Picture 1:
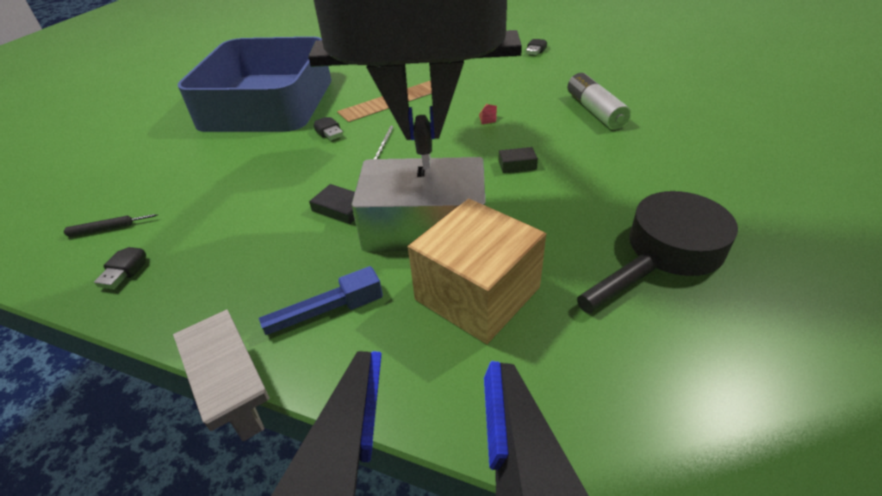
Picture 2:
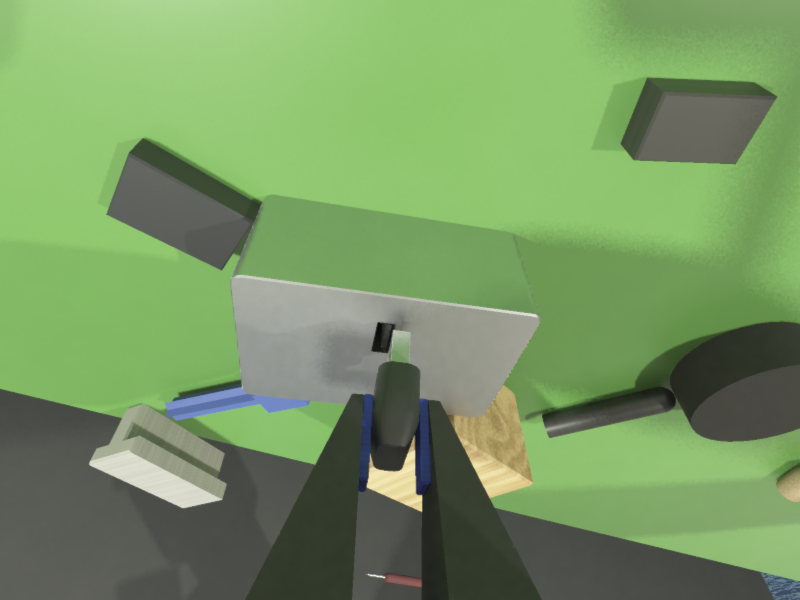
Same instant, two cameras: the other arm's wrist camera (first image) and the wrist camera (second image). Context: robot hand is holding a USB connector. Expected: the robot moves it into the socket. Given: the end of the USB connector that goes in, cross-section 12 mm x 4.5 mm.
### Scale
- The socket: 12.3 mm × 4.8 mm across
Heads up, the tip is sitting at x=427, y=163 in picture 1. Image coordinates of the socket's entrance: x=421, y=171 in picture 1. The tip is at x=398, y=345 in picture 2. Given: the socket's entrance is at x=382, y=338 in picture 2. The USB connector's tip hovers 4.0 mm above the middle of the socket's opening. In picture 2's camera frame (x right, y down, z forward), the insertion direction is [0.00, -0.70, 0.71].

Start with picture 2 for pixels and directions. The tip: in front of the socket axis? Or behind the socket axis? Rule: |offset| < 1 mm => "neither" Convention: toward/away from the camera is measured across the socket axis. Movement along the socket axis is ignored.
In front

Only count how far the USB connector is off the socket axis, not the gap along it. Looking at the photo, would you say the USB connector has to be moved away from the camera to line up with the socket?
Yes

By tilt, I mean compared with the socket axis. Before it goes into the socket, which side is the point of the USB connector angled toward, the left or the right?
It's angled toward the right.

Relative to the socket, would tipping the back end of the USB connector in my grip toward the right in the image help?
Yes

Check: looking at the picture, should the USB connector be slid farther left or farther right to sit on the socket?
Farther left

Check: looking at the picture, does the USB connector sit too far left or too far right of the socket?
Too far right

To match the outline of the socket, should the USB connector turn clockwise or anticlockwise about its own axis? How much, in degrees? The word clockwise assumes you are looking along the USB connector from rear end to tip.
2° clockwise
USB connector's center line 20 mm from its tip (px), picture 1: x=422, y=135
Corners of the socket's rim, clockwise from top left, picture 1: x=417, y=166, x=425, y=166, x=424, y=177, x=416, y=177
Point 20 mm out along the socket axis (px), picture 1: x=418, y=143
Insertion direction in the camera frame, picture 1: [0.05, 0.74, 0.67]
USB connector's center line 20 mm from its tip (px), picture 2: x=393, y=413
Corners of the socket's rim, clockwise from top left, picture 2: x=377, y=321, x=395, y=324, x=388, y=353, x=370, y=351
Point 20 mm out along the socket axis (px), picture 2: x=380, y=403
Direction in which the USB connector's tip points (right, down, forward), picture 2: [0.06, -0.69, 0.72]
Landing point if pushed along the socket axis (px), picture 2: x=398, y=334
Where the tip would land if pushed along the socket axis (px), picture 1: x=427, y=169
